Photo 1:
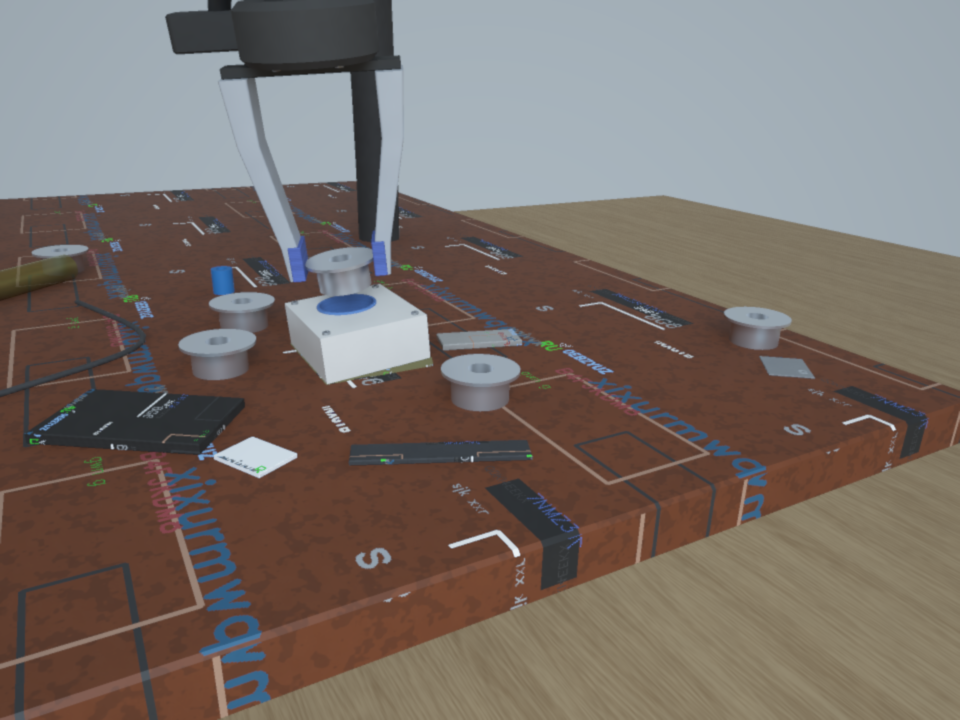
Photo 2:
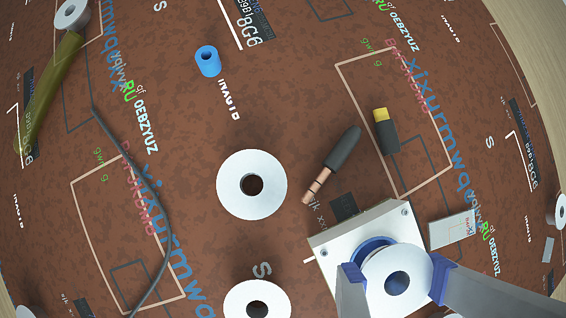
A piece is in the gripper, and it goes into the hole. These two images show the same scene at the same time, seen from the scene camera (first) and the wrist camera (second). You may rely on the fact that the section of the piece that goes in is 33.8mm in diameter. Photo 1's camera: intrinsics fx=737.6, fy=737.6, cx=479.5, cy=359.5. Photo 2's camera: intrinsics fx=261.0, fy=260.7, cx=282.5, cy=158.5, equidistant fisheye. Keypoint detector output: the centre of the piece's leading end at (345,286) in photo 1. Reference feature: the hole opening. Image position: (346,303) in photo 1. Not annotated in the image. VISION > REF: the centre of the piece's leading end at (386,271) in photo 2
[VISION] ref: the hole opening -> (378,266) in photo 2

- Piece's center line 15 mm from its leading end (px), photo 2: (394,280)
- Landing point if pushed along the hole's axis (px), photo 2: (379,265)
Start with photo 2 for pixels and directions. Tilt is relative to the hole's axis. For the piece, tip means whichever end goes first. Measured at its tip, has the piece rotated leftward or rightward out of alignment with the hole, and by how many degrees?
Rightward, 3°
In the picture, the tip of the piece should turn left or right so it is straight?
left
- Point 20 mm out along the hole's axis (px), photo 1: (342,274)
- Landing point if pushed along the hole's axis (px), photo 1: (348,302)
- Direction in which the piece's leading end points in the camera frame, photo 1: [0.11, 0.90, 0.43]
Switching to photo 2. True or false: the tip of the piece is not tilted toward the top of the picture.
False
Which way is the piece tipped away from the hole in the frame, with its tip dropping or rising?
rising
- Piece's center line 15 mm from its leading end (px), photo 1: (341,264)
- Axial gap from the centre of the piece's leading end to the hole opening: 11 mm
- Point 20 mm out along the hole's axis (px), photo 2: (390,276)
